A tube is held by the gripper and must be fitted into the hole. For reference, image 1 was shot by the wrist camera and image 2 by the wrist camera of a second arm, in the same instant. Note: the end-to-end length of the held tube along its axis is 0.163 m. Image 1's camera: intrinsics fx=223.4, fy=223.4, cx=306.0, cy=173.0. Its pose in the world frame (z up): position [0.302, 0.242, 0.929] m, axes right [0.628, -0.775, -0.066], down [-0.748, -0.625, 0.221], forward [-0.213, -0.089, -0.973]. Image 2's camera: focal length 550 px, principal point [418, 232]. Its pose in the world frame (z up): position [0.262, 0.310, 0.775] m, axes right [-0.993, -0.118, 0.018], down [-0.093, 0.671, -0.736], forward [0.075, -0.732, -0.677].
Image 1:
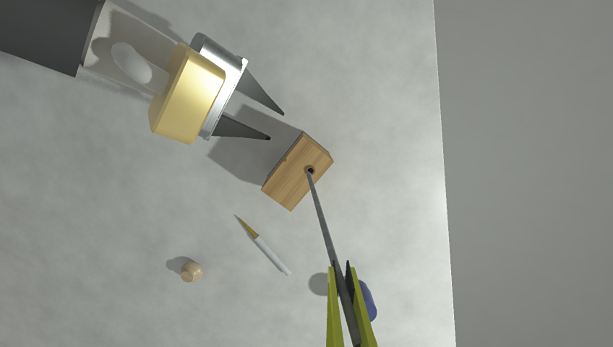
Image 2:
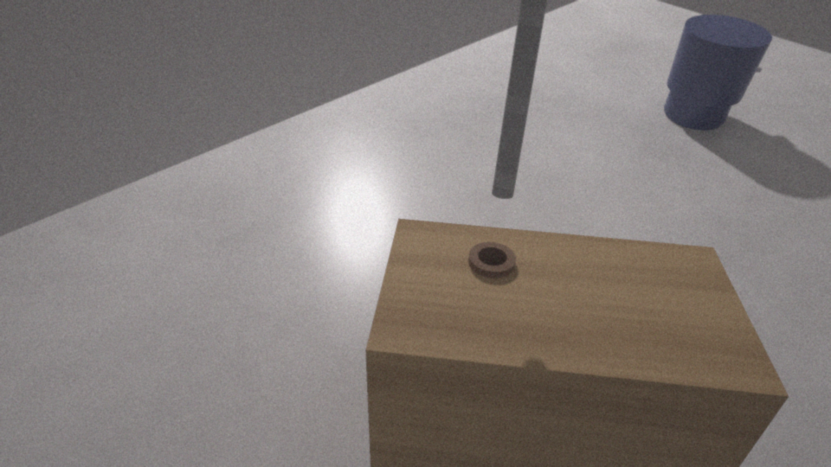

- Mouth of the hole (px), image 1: [310, 170]
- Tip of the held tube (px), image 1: [308, 173]
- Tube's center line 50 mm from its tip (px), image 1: [315, 197]
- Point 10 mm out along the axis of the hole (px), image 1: [310, 173]
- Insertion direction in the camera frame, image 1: [-0.01, -0.28, 0.96]
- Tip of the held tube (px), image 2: [502, 194]
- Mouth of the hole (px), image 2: [492, 256]
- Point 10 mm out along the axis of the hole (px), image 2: [497, 221]
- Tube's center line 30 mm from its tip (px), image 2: [527, 43]
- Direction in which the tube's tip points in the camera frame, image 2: [-0.07, 0.87, 0.48]
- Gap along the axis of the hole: 19.5 mm
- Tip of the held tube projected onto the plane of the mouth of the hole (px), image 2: [492, 266]
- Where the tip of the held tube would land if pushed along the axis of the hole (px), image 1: [308, 168]

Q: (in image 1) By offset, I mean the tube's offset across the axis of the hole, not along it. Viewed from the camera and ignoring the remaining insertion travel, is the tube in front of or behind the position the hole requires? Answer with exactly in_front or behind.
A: in_front

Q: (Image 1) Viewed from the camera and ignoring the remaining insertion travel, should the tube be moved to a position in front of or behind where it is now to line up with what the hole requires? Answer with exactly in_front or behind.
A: behind

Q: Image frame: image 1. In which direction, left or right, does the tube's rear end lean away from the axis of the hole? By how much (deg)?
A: Right, 5°

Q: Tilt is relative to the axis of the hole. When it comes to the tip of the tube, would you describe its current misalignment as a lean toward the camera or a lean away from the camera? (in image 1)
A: Toward

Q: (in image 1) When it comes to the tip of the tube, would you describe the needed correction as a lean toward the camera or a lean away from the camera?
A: Away

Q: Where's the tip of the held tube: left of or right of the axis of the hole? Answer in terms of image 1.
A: Left

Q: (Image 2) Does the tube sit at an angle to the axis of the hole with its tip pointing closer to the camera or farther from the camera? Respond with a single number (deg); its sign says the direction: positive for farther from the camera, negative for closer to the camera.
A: -9

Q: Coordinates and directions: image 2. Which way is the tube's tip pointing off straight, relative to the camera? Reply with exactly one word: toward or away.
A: toward
